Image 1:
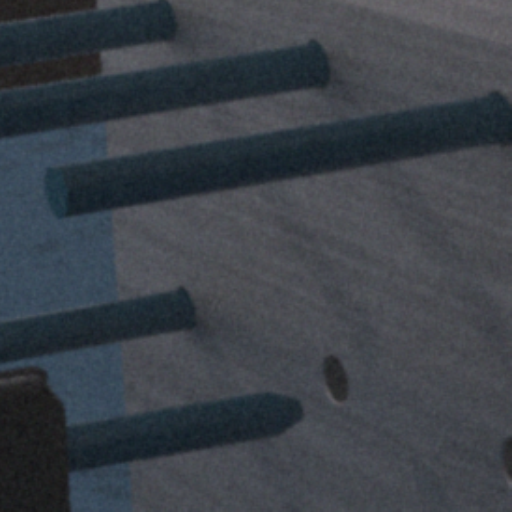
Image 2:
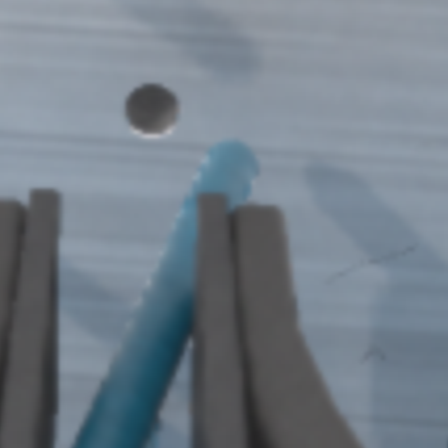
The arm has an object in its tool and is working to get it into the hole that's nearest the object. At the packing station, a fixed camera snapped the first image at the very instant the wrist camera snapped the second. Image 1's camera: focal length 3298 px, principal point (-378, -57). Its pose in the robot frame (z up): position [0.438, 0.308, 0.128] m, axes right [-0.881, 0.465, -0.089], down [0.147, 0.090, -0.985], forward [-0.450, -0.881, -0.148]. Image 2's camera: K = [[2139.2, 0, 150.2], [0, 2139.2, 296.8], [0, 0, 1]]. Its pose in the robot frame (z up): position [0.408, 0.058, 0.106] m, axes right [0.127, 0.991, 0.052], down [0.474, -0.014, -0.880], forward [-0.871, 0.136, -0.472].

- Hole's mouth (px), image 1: (335, 380)
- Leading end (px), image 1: (299, 409)
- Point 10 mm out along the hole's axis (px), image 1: (235, 398)
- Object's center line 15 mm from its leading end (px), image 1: (133, 437)
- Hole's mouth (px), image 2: (151, 110)
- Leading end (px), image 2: (237, 151)
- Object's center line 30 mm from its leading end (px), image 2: (149, 353)
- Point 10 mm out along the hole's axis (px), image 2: (145, 163)
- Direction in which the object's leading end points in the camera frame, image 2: [0.22, -0.49, 0.85]
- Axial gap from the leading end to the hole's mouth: 7.4 mm
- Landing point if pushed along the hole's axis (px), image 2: (238, 112)
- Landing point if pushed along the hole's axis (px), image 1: (374, 395)
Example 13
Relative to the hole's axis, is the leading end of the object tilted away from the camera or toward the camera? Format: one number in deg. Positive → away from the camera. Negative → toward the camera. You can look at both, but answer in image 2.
-2
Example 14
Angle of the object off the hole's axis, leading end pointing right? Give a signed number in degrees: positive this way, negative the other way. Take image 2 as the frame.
+10
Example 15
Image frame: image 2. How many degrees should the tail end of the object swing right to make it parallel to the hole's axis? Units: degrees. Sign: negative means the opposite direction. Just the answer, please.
+10
